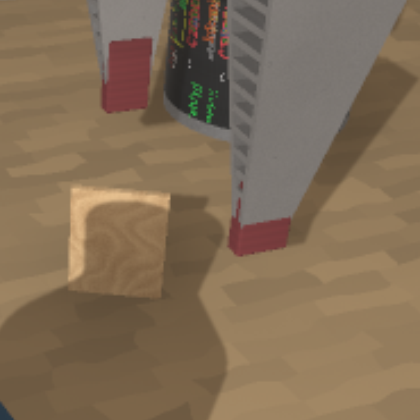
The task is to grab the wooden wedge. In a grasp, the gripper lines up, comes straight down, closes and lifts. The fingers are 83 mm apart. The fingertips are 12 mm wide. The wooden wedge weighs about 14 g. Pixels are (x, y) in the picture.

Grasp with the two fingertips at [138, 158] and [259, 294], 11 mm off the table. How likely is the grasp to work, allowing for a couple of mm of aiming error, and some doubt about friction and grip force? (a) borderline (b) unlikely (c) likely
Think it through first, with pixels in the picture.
Way in: clear.
The fingers overlap it by 3 mm from their tips.
They meet a corner or a slope.
That's too steep for friction to hold.
Answer: b
